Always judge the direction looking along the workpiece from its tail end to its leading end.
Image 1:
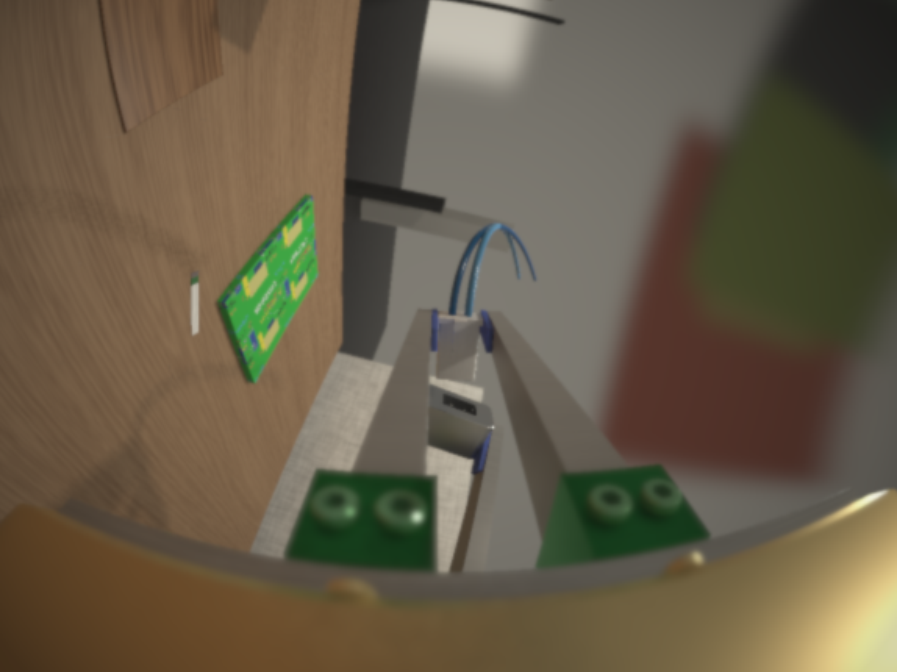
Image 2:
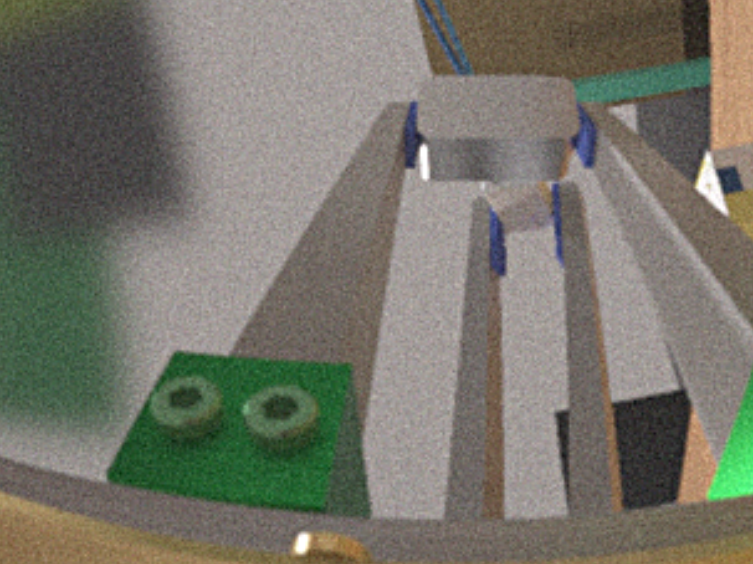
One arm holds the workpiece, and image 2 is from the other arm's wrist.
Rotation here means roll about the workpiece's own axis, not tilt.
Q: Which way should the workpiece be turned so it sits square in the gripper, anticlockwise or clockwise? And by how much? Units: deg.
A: 0°
